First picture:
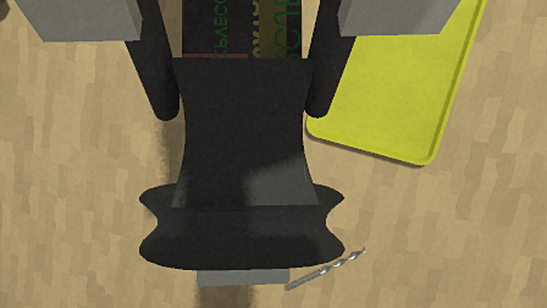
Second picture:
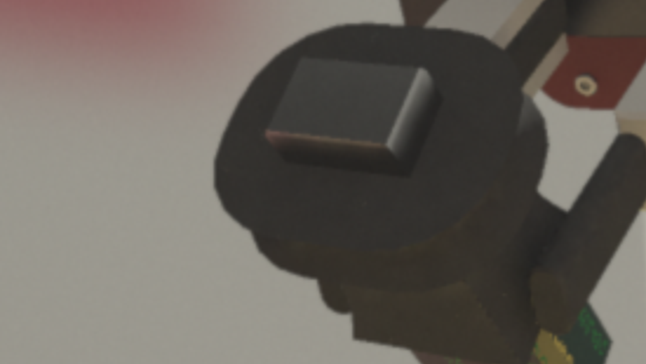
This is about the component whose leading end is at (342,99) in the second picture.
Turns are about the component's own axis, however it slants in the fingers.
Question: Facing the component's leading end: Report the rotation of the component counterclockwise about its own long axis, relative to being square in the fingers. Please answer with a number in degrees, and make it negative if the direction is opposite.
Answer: -4.5

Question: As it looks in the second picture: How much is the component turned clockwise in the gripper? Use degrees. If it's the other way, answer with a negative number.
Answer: +4.5

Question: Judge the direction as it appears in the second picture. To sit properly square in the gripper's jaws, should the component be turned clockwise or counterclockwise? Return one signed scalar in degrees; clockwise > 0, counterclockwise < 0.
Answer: -4.5
